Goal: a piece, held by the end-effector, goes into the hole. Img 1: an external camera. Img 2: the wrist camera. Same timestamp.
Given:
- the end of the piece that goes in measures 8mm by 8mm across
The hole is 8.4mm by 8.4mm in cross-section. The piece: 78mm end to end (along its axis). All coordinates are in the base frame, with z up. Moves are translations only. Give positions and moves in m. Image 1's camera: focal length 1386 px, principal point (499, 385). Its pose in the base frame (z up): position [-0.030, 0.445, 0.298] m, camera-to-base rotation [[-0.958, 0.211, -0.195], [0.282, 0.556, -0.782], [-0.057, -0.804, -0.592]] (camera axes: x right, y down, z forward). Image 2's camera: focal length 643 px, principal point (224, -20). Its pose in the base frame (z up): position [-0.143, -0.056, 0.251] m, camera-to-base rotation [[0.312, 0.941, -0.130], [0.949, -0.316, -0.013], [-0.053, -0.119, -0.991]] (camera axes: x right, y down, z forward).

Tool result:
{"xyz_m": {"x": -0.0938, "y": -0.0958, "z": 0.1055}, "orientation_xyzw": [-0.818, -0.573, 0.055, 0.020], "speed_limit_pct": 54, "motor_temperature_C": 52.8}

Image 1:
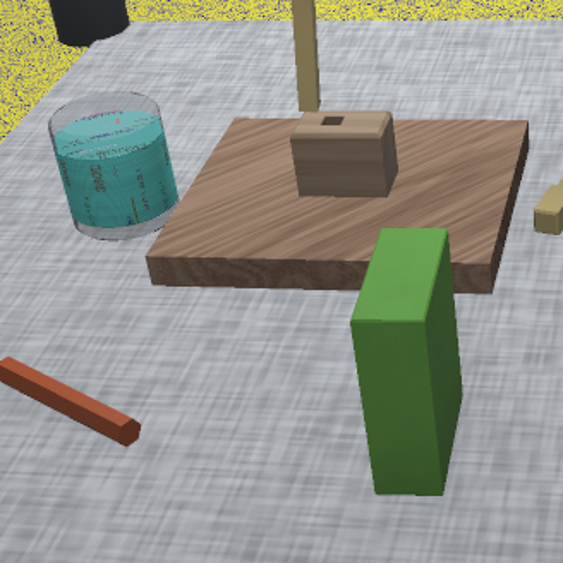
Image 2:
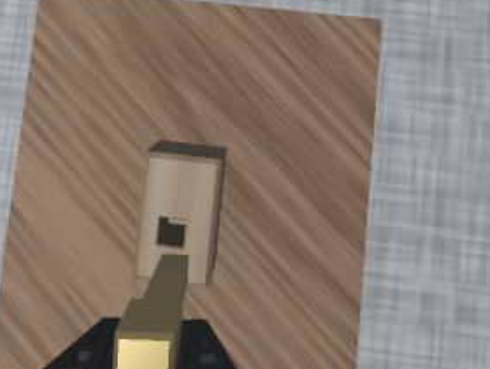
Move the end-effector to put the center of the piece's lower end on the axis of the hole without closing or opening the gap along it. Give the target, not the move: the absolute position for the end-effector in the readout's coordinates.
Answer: {"x": -0.1025, "y": -0.0951, "z": 0.1055}
